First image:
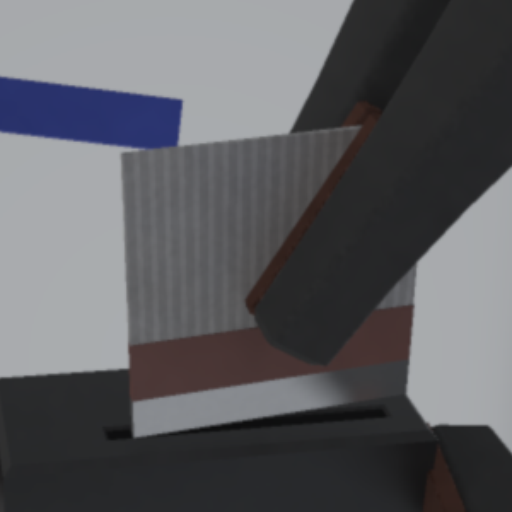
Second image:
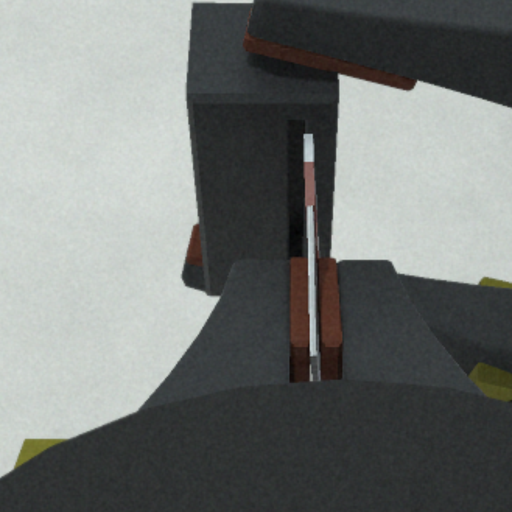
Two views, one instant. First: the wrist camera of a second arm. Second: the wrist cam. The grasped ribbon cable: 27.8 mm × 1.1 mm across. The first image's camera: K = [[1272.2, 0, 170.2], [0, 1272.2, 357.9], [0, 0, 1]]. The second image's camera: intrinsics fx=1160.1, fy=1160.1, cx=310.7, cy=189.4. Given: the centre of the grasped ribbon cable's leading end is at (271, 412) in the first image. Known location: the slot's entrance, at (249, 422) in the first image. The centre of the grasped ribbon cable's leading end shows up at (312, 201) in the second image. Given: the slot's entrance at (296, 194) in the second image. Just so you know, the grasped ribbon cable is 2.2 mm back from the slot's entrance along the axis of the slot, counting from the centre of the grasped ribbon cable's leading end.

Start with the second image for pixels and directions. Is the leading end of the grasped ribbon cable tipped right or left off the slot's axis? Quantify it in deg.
0°

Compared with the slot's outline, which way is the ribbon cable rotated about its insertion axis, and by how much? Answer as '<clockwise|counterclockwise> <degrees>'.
counterclockwise 3

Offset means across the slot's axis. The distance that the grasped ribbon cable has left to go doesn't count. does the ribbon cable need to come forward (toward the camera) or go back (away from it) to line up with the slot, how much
back, 1.6 mm

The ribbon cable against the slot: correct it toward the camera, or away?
away

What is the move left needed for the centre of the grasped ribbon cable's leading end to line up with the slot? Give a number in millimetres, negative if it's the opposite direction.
2.0

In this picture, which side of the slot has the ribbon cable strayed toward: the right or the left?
It has strayed toward the right.

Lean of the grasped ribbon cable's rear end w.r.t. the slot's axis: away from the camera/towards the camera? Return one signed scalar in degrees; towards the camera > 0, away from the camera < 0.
-3

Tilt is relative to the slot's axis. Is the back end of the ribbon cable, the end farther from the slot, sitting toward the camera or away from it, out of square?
Away from it

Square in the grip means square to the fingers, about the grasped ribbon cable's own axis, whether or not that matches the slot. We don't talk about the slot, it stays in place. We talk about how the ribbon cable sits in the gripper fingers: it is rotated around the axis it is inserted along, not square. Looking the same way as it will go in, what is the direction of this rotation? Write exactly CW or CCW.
CCW

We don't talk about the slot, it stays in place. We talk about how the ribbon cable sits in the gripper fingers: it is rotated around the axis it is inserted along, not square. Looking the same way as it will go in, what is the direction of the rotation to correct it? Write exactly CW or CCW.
CW
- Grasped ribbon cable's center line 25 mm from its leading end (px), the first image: (277, 173)
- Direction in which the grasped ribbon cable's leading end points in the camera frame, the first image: [0.02, 0.86, 0.51]
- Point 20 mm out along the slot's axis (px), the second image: (297, 330)
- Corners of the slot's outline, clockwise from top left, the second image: (289, 121), (305, 121), (302, 258), (289, 258)
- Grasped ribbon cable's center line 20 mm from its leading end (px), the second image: (315, 344)
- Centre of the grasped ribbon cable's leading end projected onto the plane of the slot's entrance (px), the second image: (312, 187)
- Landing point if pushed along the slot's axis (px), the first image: (270, 431)
